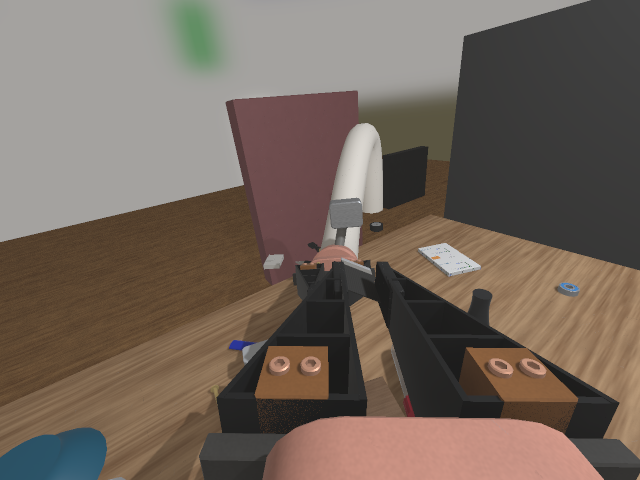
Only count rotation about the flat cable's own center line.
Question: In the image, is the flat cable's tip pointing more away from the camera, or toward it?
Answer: Away

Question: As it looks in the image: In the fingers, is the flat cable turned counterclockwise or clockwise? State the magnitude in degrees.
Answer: Clockwise, 22°
